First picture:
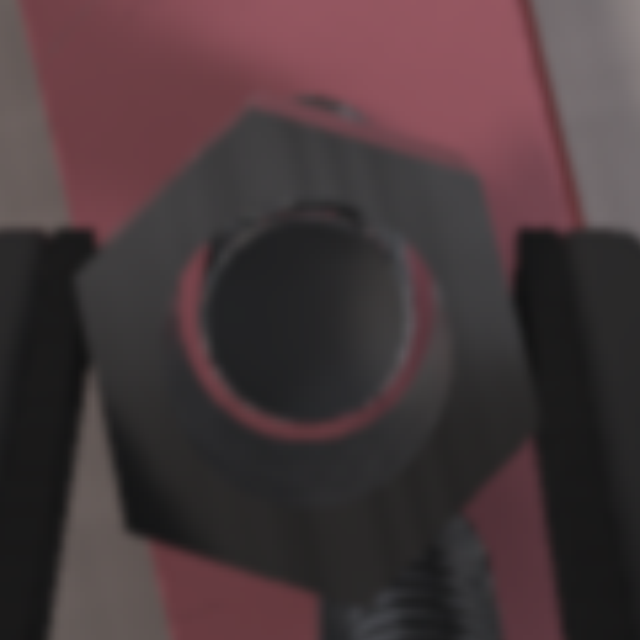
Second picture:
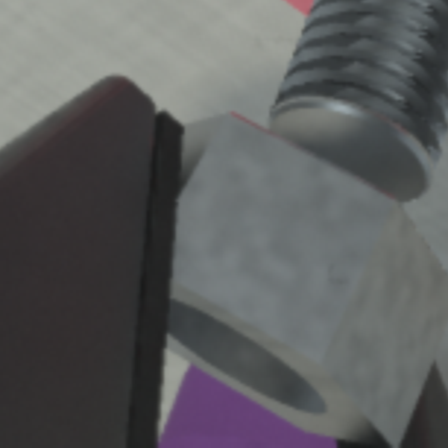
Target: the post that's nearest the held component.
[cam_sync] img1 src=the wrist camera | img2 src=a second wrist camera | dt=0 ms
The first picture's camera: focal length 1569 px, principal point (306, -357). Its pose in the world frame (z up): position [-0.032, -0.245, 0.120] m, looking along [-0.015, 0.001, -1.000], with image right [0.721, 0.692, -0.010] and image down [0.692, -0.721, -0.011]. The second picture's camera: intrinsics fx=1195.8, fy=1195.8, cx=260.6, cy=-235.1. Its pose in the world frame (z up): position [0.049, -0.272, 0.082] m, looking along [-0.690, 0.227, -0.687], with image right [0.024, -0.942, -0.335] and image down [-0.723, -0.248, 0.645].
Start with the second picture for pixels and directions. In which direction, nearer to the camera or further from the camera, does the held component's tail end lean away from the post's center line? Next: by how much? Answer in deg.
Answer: 8.1° further
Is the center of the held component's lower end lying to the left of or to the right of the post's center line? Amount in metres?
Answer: 0.001 m left
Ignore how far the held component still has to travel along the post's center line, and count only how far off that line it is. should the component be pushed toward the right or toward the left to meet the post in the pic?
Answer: toward the right
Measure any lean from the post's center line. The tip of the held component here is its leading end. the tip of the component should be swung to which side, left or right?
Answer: left
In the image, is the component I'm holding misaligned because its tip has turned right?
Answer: Yes
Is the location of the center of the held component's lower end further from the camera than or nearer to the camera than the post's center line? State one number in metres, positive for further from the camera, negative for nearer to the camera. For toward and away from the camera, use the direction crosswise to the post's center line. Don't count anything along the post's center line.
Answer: 0.001
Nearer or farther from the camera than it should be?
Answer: farther
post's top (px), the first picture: (305, 321)
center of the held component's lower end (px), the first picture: (306, 303)
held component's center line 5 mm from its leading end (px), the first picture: (306, 329)
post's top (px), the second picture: (346, 158)
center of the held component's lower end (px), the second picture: (305, 204)
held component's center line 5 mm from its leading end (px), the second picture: (262, 289)
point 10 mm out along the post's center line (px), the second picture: (288, 333)
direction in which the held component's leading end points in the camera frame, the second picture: [0.47, -0.69, 0.55]
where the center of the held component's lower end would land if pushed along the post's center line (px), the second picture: (320, 161)
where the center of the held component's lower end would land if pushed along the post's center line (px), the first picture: (307, 278)
